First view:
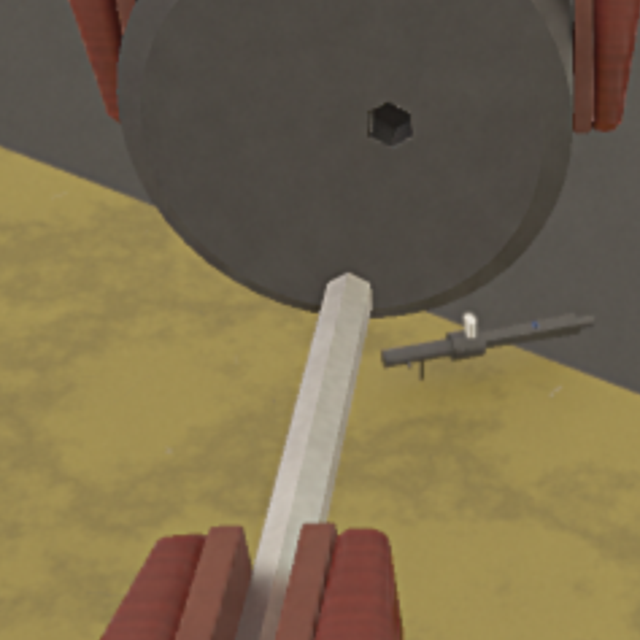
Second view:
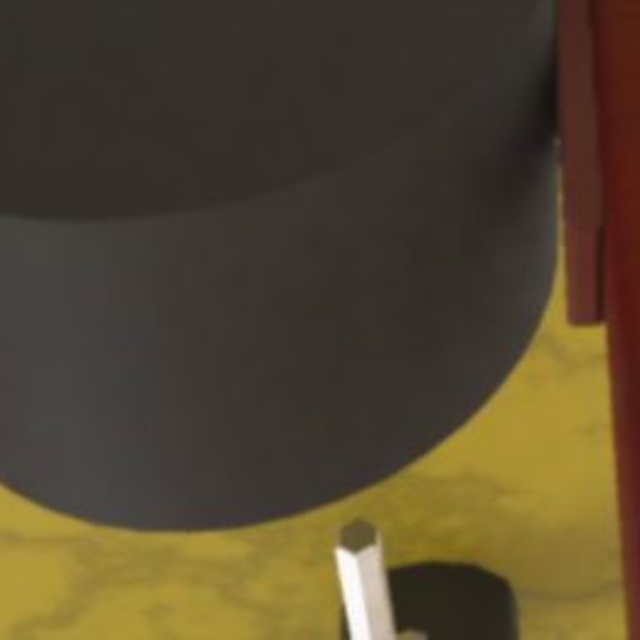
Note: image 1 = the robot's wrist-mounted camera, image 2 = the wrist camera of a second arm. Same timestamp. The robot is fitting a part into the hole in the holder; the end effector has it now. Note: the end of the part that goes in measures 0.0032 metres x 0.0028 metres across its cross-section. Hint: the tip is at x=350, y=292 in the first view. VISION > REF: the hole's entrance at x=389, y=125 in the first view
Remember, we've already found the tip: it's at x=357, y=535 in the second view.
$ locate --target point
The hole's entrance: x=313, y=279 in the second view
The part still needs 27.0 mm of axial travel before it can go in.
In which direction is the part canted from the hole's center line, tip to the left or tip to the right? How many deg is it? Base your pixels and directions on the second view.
0°
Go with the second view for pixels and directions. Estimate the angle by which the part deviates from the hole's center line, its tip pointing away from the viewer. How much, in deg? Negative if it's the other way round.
0
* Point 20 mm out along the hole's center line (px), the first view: x=362, y=243
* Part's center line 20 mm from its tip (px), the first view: x=308, y=470
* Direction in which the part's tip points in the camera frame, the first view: [-0.02, -0.60, 0.80]
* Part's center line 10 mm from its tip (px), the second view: x=369, y=611
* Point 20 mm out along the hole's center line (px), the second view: x=347, y=477
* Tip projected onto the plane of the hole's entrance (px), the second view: x=313, y=279
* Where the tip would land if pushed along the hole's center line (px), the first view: x=389, y=125
